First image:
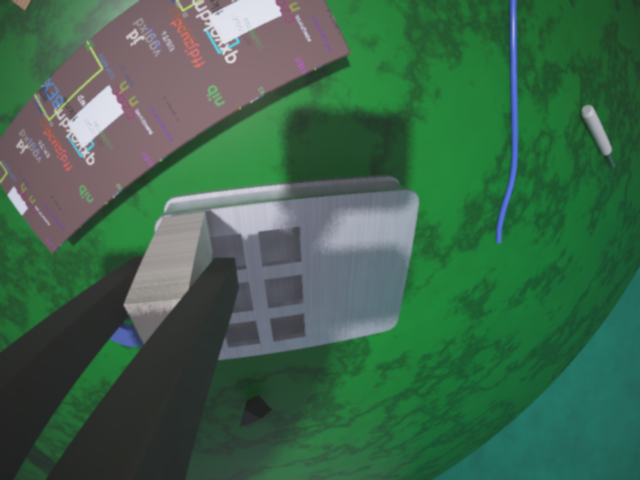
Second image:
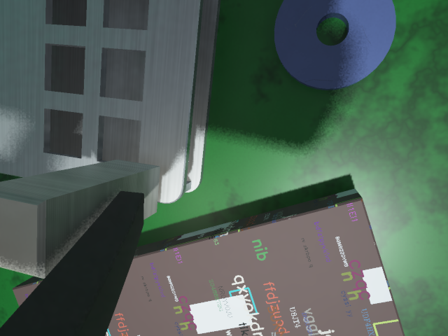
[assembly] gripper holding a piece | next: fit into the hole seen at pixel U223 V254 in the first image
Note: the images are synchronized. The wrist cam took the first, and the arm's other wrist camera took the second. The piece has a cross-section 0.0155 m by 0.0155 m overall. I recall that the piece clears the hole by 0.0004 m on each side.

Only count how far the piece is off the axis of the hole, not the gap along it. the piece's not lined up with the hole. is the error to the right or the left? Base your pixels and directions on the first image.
to the left
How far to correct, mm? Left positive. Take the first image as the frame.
-14.5 mm
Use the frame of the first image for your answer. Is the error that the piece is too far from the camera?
No
